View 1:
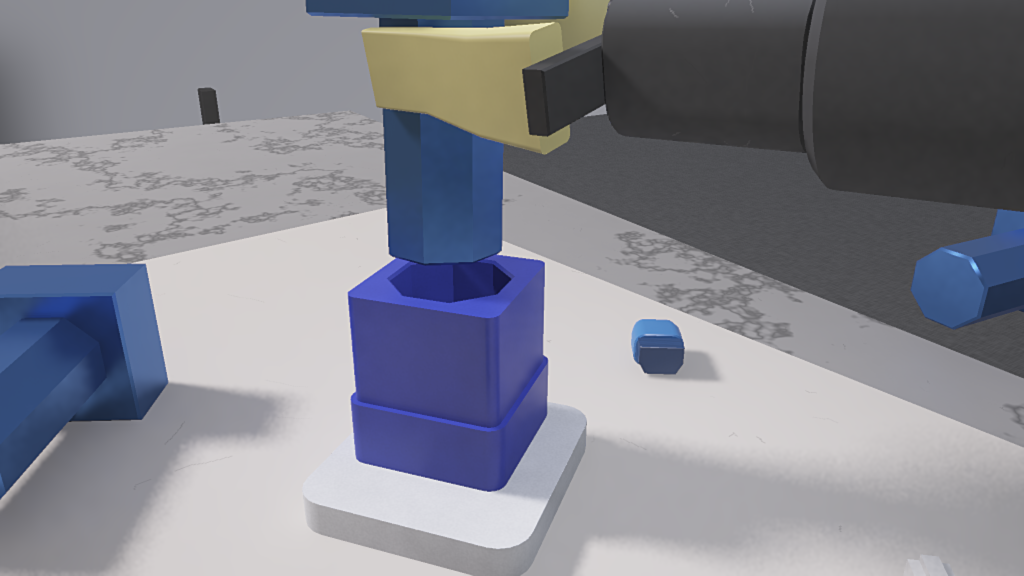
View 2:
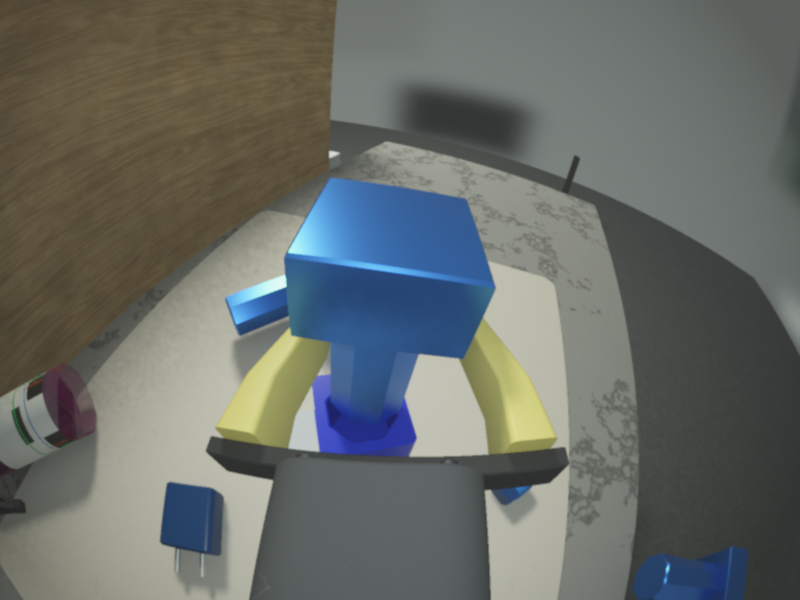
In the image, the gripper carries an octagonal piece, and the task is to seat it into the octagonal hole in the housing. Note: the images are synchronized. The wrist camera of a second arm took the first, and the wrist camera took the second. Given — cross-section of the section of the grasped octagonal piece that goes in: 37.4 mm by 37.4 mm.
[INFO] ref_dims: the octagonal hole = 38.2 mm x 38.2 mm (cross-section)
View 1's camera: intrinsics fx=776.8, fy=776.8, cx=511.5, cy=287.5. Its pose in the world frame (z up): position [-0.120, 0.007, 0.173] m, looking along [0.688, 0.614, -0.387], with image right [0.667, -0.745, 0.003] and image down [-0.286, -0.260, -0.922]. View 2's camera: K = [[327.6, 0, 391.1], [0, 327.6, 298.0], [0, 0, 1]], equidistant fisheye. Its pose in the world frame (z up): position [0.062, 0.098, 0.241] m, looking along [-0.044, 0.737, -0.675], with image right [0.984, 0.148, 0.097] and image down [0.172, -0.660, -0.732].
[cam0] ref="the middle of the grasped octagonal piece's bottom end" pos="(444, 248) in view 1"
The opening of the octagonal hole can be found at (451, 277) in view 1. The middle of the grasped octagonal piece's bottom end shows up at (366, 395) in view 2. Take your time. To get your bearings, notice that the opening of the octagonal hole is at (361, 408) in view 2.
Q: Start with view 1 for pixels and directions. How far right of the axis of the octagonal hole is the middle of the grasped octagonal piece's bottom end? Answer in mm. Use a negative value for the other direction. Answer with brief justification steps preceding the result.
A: Bottom at (444, 248), octagonal hole at (451, 277)
Gap along the axis ≈ 8.7 mm
Pushed straight in, it lands at (445, 272)
Its miss has a component of 5.7 px left
Scale that way ≈ 2.94 px/mm
Offset = 5.7 / 2.94 = 1.9 mm
Answer: -1.9

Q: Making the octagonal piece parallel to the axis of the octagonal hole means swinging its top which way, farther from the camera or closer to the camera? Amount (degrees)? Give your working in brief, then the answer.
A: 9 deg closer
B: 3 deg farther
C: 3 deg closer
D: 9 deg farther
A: If it were straight, the octagonal piece would be seen about 70° from end-on
It's seen about 73° from end-on
Its top leans 73 - 70 = 3° farther from the camera, so its bottom points closer to the camera
Answer: C

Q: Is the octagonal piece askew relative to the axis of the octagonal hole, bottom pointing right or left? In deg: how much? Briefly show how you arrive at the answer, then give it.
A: Bottom at (444, 248)
50 mm back along its center line: (441, 98)
If it were straight, that would be at (439, 99)
The difference has a component of 2.5 px right
At about 3.18 px/mm, that's 2.5 / 3.18 = 0.8 mm
Its top leans asin(0.8 / 50) = 1° that way, so its bottom points left
Answer: left, 1 deg

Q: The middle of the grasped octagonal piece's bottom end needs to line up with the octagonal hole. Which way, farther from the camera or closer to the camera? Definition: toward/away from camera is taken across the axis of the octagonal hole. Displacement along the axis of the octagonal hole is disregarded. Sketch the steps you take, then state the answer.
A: View 1: bottom at (444, 248), octagonal hole at (451, 277)
View 2: bottom at (366, 395), octagonal hole at (361, 408)
Let g be the gap along the axis, d the offset away from view 1's camera, and s the offset to the right in view 1
s ≈ -1.9 mm
In view 1 it looks 9.7 mm out along the axis: 0.93 g + 0.37 d = 9.7
In view 2 it looks 2.3 mm across the axis (right is positive): 0.79 d + 0.61 s = 2.3
Solving: g = 8.7 mm, d = 4.4 mm
Answer: closer
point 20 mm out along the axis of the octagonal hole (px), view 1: (449, 220)
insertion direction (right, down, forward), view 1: [0.00, 0.92, 0.39]
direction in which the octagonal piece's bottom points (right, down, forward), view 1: [-0.01, 0.94, 0.34]
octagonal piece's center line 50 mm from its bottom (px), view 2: (376, 335)
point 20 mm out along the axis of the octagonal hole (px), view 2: (362, 390)
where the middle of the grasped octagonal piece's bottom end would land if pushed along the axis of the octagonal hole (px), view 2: (365, 402)

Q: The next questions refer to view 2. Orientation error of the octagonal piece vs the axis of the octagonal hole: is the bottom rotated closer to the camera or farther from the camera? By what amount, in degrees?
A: closer, 1 deg

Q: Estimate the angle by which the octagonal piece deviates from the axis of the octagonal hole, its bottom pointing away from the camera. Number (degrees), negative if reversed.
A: -1

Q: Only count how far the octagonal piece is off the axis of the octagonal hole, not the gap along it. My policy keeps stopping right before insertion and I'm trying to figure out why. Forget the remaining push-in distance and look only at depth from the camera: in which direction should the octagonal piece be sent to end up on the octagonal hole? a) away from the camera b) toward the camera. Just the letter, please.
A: b

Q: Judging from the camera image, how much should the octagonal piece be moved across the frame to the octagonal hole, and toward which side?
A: 2.2 mm toward the left

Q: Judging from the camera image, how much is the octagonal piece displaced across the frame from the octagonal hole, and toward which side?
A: 2.2 mm toward the right
